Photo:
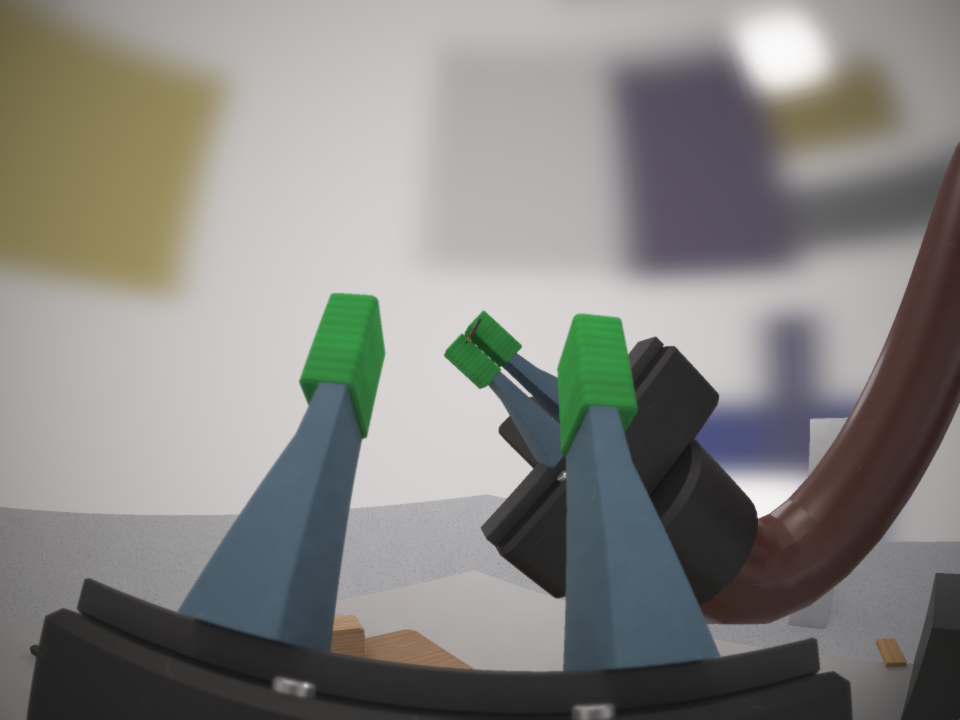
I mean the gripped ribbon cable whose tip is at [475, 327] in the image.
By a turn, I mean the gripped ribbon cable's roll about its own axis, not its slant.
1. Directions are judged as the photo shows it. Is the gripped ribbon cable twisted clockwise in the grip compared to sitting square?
No
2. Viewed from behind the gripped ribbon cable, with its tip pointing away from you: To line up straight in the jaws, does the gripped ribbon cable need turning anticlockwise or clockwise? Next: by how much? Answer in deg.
13° anticlockwise
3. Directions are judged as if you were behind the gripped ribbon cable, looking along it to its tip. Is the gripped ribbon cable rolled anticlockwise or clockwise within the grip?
Clockwise
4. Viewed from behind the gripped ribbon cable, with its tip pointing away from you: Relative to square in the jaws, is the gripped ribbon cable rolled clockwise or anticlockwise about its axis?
Clockwise
